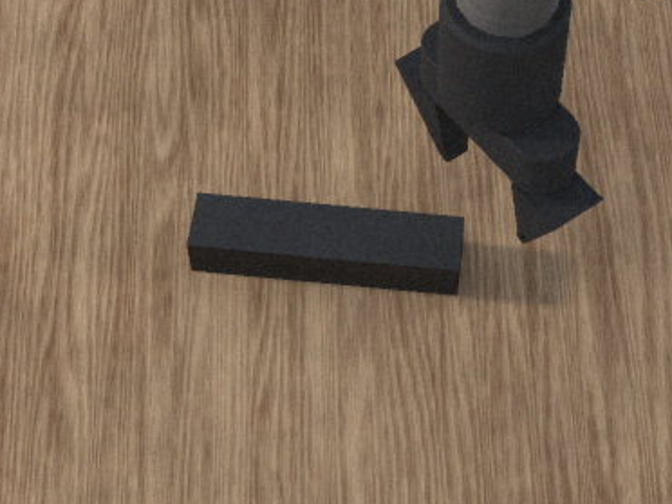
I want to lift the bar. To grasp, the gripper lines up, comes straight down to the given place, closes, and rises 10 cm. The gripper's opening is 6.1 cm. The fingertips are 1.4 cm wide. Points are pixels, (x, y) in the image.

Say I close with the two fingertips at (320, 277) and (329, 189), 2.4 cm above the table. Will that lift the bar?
Yes.
